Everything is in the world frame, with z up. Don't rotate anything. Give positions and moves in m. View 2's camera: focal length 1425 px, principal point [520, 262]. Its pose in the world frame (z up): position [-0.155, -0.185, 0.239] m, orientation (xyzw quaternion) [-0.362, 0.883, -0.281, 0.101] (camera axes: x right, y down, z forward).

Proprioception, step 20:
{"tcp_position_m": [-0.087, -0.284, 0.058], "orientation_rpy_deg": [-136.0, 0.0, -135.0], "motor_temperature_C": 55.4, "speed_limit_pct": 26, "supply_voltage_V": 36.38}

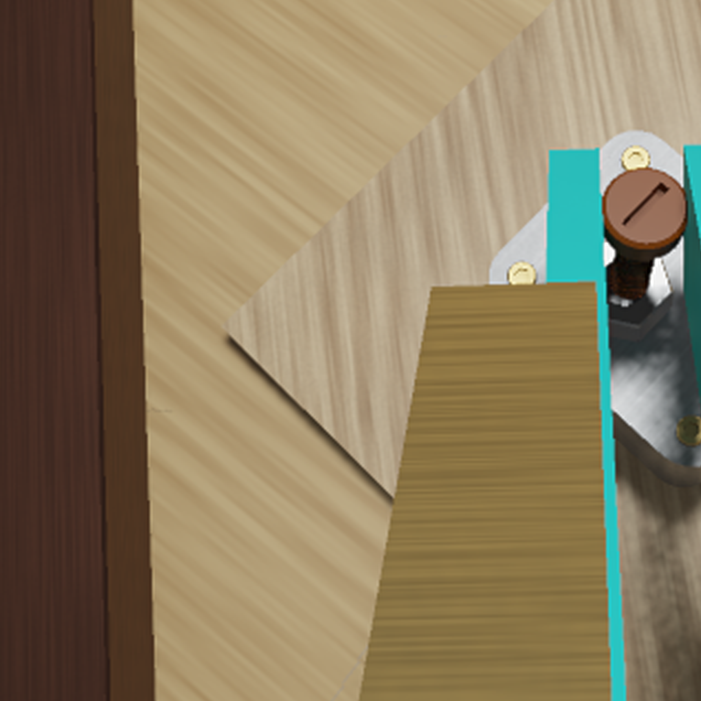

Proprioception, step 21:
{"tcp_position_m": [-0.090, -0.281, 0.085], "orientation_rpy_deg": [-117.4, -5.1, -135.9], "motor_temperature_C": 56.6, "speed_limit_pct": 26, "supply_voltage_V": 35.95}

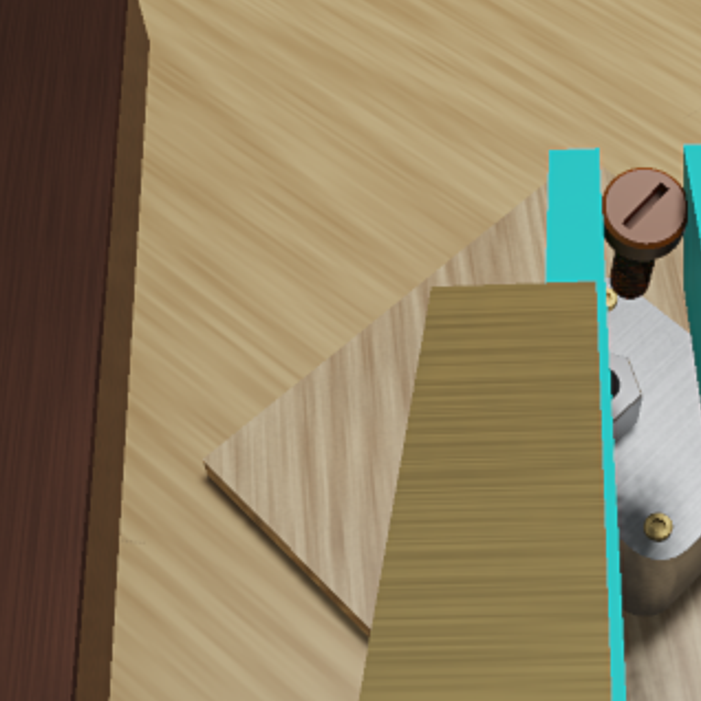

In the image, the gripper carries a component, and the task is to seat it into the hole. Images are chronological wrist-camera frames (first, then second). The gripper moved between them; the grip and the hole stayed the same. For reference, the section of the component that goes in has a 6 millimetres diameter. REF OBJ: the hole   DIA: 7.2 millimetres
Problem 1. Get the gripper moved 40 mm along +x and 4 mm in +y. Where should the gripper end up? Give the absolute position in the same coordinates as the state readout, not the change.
[-0.050, -0.277, 0.085]
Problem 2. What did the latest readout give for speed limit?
26%
